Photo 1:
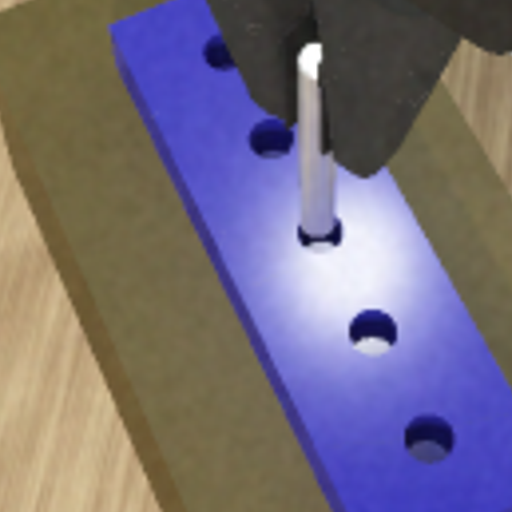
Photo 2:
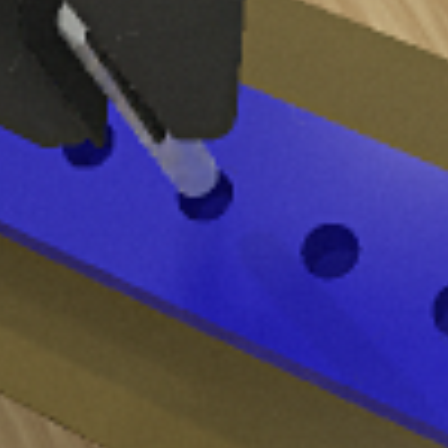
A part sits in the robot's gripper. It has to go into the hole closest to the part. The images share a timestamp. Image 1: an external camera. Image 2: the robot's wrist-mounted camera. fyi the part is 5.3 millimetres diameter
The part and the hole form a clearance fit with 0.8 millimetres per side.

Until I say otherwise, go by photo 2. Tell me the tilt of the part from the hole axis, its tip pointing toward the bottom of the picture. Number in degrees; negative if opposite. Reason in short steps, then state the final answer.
Tip at (196, 176)
10 mm back along its center line: (176, 146)
If it were straight, that would be at (176, 144)
The difference has a component of 2.1 px toward the bottom of the picture
At about 8.41 px/mm, that's 2.1 / 8.41 = 0.2 mm
Its tail end leans asin(0.2 / 10) = 1° that way, so its tip points toward the top of the picture
Final answer: -1
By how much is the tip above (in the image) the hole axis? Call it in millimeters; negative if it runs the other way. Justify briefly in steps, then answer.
Tip at (196, 176), hole at (205, 194)
Gap along the axis ≈ 4.6 mm
Pushed straight in, it lands at (205, 189)
Its miss has a component of 5.3 px toward the top of the picture
Scale that way ≈ 7.82 px/mm
Offset = 5.3 / 7.82 = 0.7 mm
Final answer: 0.7
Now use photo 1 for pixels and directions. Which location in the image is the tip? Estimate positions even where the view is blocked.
(317, 221)
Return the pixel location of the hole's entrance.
(320, 232)
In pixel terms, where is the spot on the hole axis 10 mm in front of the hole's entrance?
(319, 200)
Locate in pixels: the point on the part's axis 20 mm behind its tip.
(317, 152)
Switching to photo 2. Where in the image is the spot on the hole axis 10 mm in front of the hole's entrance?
(185, 165)
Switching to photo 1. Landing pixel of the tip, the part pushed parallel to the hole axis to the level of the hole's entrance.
(317, 235)
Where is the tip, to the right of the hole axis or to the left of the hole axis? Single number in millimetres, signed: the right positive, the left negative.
-0.4
